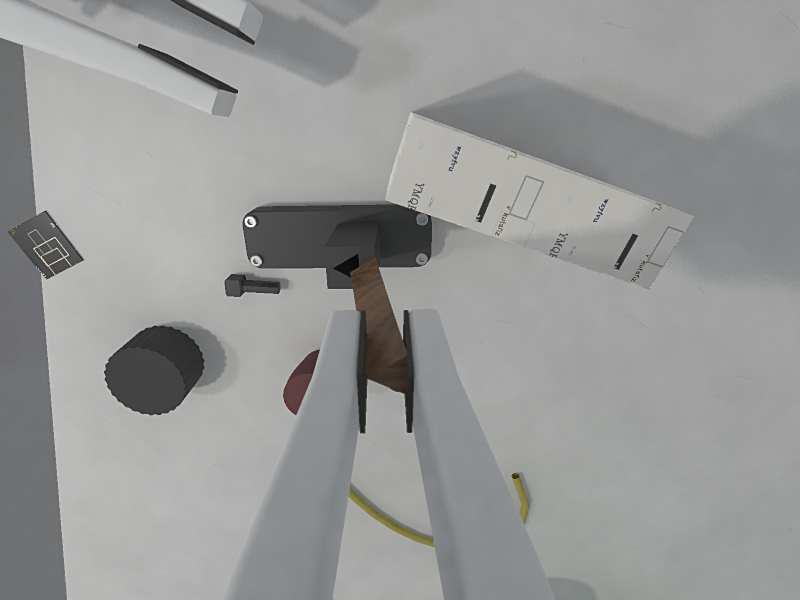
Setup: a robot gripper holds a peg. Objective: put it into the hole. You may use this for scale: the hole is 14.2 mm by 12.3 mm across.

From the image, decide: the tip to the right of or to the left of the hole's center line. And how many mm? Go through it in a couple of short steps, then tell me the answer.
Tip at (367, 271), hole at (350, 268)
Gap along the axis ≈ 2.6 mm
Pushed straight in, it lands at (367, 269)
Its miss has a component of 17.0 px to the right
Scale that way ≈ 2.19 px/mm
Offset = 17.0 / 2.19 = 7.8 mm
So: Right, 7.8 mm
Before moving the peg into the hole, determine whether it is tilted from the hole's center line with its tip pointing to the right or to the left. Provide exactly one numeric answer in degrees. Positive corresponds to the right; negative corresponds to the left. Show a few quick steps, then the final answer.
Tip at (367, 271)
50 mm back along its center line: (379, 318)
If it were straight, that would be at (356, 318)
The difference has a component of 21.9 px to the right
At about 2.84 px/mm, that's 21.9 / 2.84 = 7.7 mm
Its rear end leans asin(7.7 / 50) = 9° that way, so its tip points to the left
So: -9
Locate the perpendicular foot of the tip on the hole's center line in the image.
(349, 270)
